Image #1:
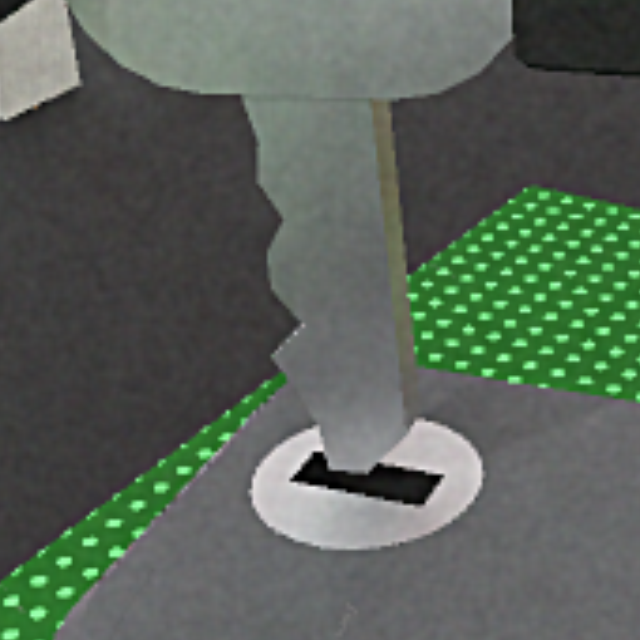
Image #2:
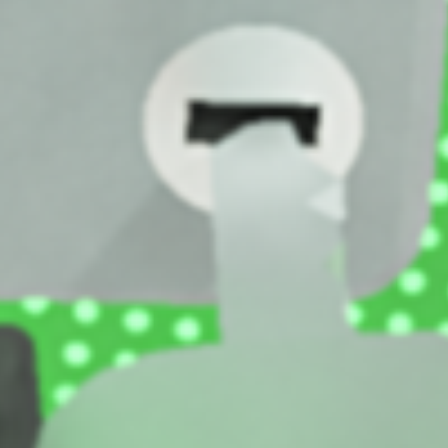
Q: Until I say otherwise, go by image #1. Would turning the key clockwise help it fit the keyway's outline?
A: Yes.
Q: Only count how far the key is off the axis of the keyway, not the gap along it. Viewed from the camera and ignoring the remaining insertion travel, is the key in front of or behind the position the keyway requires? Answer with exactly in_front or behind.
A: behind
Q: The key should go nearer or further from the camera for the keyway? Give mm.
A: Nearer, 1.4 mm.
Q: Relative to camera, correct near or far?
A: Near
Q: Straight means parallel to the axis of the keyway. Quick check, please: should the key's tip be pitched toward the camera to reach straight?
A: No
